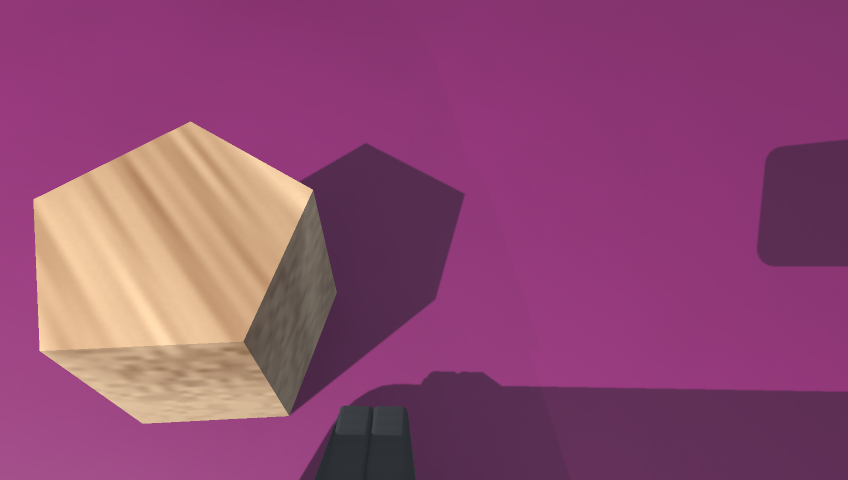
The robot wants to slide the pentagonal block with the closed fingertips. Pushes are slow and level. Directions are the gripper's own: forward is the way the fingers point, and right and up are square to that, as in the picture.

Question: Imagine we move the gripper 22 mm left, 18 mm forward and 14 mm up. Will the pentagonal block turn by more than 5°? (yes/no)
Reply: no
